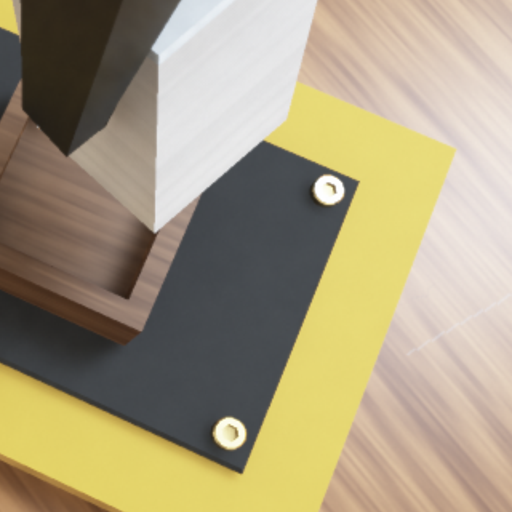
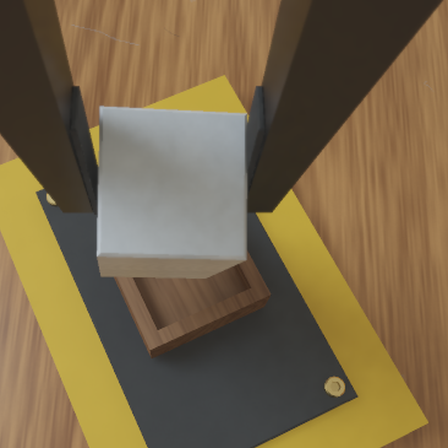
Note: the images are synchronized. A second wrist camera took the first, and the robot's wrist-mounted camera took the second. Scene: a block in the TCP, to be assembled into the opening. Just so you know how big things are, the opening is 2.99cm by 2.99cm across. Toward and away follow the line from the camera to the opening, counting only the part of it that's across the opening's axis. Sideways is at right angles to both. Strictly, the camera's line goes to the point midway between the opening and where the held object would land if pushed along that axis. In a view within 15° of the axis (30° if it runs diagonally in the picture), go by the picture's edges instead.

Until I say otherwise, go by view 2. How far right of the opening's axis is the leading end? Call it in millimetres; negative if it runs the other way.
-7.8

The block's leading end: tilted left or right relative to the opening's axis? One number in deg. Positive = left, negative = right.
6

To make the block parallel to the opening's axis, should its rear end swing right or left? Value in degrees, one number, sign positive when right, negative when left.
-6

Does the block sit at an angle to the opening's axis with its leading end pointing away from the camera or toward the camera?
away

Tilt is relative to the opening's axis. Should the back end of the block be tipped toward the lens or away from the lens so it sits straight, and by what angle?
Away from the lens, 14°

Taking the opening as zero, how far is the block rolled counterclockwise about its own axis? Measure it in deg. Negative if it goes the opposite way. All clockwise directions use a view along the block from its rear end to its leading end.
-25

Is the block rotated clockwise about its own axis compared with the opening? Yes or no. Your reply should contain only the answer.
yes

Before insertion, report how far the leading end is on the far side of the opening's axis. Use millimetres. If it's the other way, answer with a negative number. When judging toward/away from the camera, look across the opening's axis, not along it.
2.4

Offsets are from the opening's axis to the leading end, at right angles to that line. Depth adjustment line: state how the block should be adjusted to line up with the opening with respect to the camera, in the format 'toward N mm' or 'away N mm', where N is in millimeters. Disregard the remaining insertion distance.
toward 2.4 mm
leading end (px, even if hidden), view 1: (157, 125)
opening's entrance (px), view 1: (83, 192)
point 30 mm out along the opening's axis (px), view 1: (122, 123)
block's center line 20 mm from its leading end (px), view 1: (159, 51)
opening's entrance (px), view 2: (182, 264)
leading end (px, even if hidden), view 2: (154, 225)
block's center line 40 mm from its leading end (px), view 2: (170, 190)
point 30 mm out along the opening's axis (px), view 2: (185, 221)
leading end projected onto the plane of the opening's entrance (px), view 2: (156, 256)
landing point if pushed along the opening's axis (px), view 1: (124, 176)
